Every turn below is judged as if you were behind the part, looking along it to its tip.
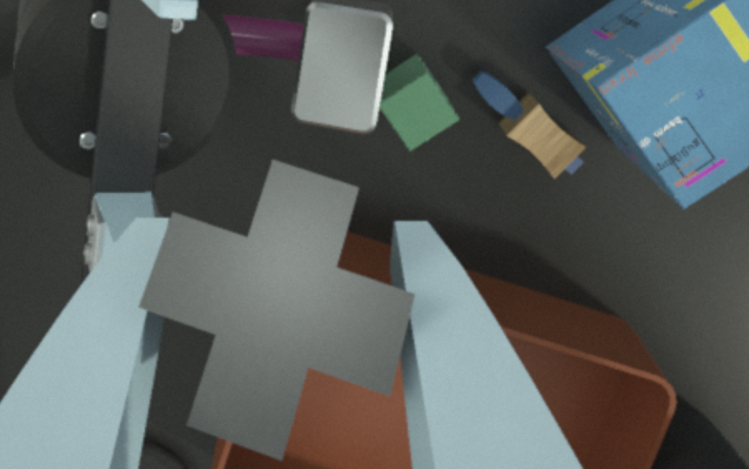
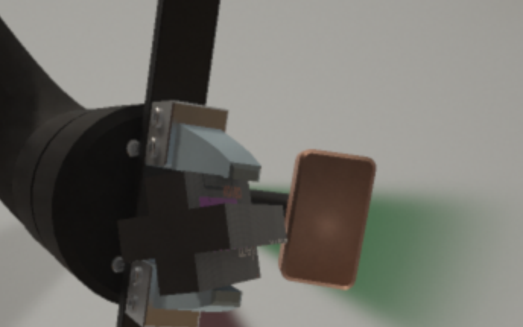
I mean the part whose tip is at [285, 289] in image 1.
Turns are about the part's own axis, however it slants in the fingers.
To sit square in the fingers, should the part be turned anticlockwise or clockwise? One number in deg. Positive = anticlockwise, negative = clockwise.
17
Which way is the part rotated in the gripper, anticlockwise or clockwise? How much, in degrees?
Clockwise, 17°
